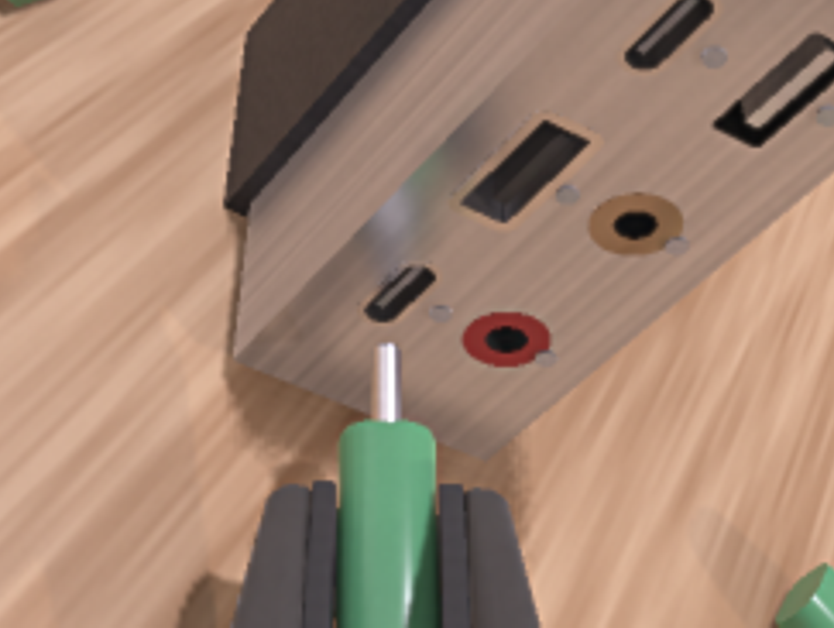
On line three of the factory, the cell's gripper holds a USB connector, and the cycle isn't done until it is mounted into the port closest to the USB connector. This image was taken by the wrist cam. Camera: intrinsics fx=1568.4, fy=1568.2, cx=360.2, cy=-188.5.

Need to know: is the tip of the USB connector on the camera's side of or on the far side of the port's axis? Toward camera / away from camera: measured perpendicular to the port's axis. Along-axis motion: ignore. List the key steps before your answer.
Leading end at (386, 363), port at (399, 294)
Gap along the axis ≈ 5.3 mm
Pushed straight in, it lands at (387, 312)
Its miss has a component of 18.5 px away from the camera
Scale that way ≈ 7.09 px/mm
Offset = 18.5 / 7.09 = 2.6 mm
Answer: far side
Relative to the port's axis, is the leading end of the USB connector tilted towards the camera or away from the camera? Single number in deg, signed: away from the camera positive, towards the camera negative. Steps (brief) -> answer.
If it were straight, the USB connector would be seen about 55° from end-on
It's seen about 65° from end-on
Its rear end leans 65 - 55 = 10° away from the camera, so its leading end points towards the camera
Answer: -10
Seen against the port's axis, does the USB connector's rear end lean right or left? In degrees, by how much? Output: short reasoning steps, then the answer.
Leading end at (386, 363)
20 mm back along its center line: (386, 610)
If it were straight, that would be at (381, 590)
The difference has a component of 5.4 px right
At about 12.94 px/mm, that's 5.4 / 12.94 = 0.4 mm
Its rear end leans asin(0.4 / 20) = 1° that way, so its leading end points left
Answer: right, 1 degree
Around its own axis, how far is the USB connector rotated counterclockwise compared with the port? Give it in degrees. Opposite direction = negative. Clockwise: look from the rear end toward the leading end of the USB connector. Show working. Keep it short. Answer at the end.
Across its leading end, its midline runs from (372, 363) to (401, 363)
Matched to the port, that would run from (374, 360) to (398, 367)
So it's rolled about 32° counterclockwise
Answer: +32
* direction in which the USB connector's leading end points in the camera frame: [0.01, -0.72, 0.70]
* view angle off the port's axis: 53 degrees
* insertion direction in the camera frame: [0.03, -0.58, 0.81]
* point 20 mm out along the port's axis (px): (396, 505)
